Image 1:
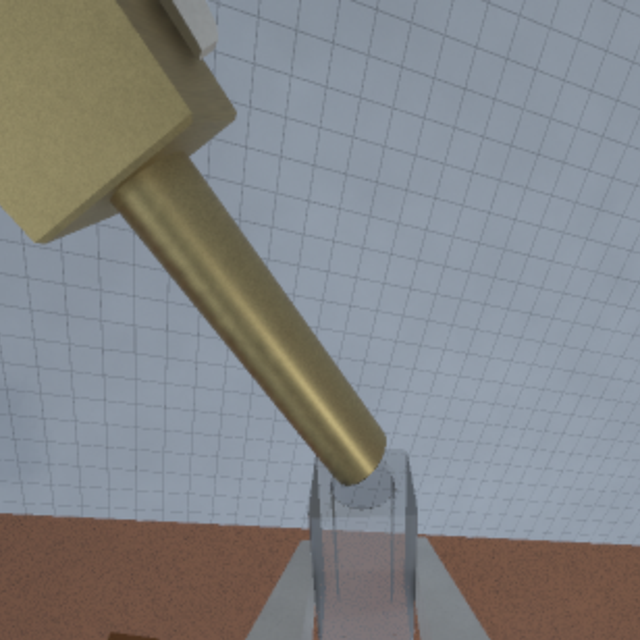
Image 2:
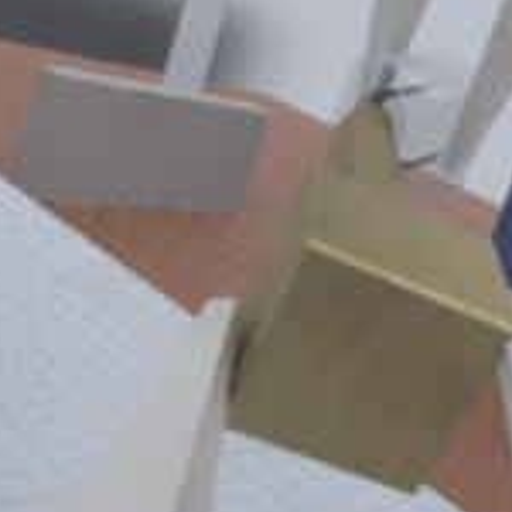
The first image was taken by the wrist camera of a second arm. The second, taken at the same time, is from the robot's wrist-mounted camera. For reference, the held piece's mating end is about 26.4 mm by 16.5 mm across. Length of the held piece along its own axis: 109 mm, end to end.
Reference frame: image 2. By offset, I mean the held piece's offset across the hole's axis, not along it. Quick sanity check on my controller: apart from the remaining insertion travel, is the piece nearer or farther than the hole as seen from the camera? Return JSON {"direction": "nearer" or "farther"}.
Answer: {"direction": "farther"}

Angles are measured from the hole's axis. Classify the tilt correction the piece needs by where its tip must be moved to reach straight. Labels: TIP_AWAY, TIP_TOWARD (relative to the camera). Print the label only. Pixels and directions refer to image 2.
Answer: TIP_TOWARD

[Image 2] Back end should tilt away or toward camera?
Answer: away

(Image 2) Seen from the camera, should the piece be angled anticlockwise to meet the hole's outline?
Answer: Yes

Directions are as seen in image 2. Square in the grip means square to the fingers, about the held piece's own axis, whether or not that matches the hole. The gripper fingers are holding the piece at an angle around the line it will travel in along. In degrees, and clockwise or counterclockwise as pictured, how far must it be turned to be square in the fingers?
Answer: 27.2 degrees, counterclockwise

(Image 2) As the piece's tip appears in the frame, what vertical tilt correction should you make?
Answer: Tip tilted down

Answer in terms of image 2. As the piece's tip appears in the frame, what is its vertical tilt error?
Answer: Tip tilted up

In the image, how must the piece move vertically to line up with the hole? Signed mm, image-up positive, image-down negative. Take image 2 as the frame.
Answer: +2.1 mm

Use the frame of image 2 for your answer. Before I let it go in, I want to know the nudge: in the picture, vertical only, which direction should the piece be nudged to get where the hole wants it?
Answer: Up
